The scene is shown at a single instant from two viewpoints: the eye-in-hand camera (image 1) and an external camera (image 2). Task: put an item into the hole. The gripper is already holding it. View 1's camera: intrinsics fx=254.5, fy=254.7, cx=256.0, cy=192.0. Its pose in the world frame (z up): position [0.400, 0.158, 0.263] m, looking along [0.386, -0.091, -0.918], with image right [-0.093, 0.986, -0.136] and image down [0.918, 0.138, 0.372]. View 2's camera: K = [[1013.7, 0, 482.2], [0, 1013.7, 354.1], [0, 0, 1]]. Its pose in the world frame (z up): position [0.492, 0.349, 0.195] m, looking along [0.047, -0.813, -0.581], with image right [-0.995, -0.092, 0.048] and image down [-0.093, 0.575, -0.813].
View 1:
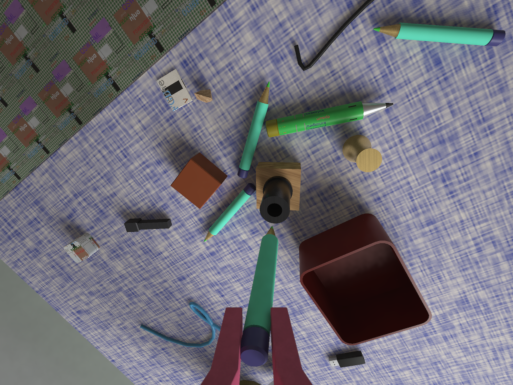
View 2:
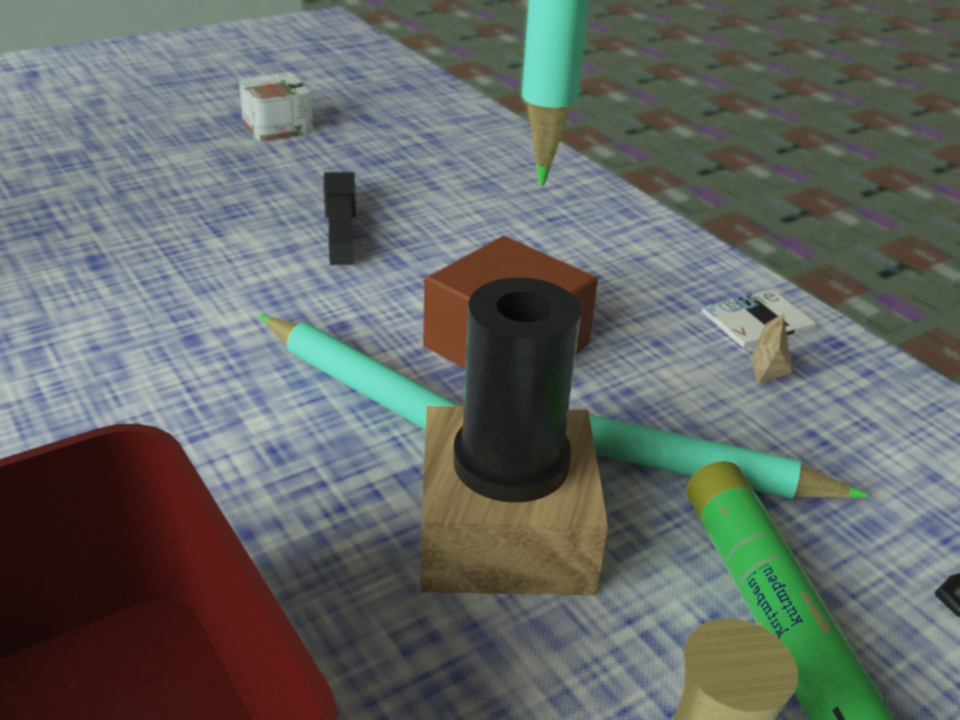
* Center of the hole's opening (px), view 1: x=274, y=210
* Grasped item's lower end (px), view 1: x=272, y=226
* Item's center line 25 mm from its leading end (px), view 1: x=269, y=246
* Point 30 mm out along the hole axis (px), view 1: x=271, y=228
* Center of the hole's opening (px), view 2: x=524, y=306
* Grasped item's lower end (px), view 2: x=541, y=185
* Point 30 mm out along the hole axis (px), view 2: x=534, y=186
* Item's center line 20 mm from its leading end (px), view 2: x=550, y=93
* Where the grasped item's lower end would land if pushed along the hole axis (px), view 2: x=530, y=307
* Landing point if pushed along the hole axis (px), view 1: x=274, y=208
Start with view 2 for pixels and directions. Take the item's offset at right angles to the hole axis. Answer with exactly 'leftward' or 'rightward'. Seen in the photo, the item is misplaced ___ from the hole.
rightward
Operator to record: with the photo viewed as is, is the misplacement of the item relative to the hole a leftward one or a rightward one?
Rightward
